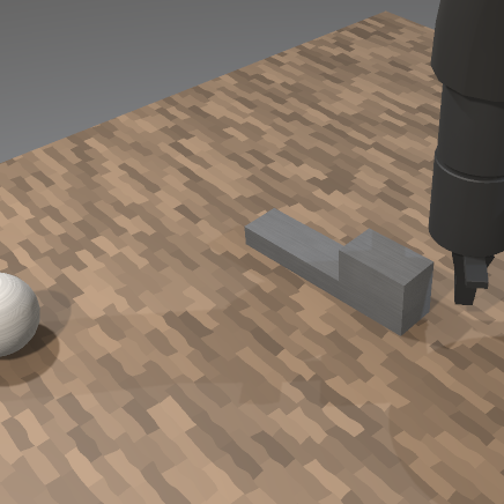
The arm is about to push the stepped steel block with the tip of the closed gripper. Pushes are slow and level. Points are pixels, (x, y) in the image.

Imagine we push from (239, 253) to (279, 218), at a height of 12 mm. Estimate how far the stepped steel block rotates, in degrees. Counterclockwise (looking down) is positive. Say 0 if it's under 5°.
-20
